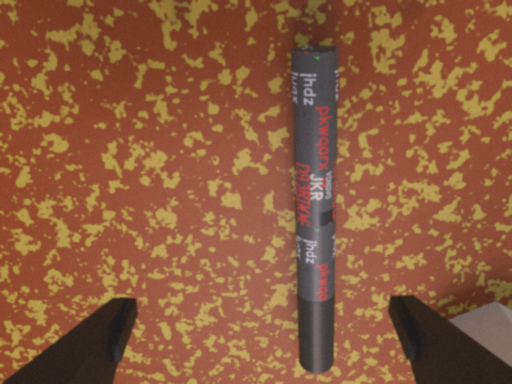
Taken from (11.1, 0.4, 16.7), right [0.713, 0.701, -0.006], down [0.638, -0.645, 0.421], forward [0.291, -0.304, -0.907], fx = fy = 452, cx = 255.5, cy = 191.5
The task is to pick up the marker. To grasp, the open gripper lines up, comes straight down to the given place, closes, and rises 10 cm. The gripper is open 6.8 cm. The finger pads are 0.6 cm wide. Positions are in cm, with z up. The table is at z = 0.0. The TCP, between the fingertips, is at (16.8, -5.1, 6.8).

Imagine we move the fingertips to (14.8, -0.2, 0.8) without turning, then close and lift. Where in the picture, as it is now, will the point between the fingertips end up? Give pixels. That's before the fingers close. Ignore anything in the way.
(322, 77)

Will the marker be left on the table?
No
